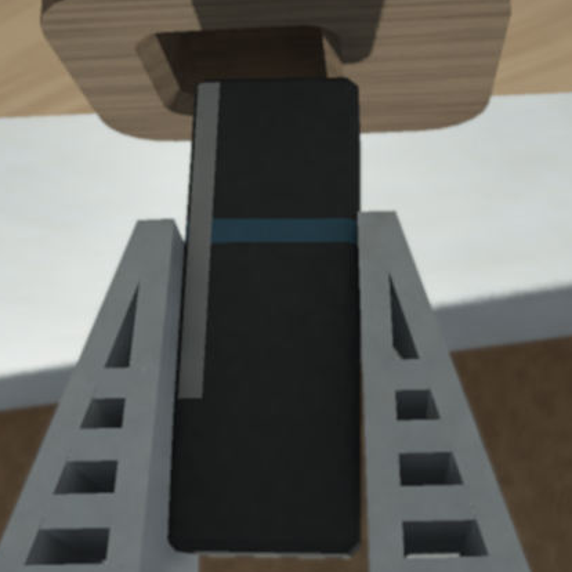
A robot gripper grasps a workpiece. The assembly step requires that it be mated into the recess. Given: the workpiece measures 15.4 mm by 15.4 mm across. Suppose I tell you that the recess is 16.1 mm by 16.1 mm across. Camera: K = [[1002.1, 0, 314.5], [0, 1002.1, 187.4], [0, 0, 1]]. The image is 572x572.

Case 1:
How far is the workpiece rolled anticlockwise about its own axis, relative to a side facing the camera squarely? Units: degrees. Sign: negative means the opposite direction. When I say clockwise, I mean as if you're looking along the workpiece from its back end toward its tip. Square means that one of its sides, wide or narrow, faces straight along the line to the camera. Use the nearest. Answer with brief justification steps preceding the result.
Across its tip, its midline runs from (215, 110) to (350, 108)
Square to the camera, that would run from (214, 107) to (350, 111)
So it's rolled about 6° anticlockwise
So: 6

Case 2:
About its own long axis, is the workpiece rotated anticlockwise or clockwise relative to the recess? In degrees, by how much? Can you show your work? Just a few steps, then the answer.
Across its tip, its midline runs from (215, 110) to (350, 108)
Matched to the recess, that would run from (215, 110) to (350, 108)
So it's rolled about 0°
So: 0°

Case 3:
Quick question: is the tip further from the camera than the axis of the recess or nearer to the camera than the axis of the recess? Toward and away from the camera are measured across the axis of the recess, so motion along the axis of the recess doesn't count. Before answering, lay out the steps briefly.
Tip at (282, 109), recess at (246, 75)
Gap along the axis ≈ 4.2 mm
Pushed straight in, it lands at (282, 71)
Its miss has a component of 3.3 px nearer to the camera
Scale that way ≈ 4.34 px/mm
Offset = 3.3 / 4.34 = 0.8 mm
So: nearer

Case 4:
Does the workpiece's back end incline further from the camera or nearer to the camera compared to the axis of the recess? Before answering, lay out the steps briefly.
If it were straight, the workpiece would be seen about 66° from end-on
It's seen about 64° from end-on
Its back end leans 66 - 64 = 2° nearer to the camera, so its tip points further from the camera
So: nearer

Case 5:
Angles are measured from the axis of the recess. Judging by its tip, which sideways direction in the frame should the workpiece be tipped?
Left

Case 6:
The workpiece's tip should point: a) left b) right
a
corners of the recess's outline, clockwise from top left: (150, 41), (320, 33), (329, 103), (182, 110)
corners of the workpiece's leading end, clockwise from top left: (204, 78), (348, 76), (352, 137), (224, 138)
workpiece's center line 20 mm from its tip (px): (276, 305)
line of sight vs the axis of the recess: 64°
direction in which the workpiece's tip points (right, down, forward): [0.02, -0.93, 0.36]
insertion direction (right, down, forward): [-0.02, -0.94, 0.33]
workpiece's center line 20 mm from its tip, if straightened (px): (284, 307)
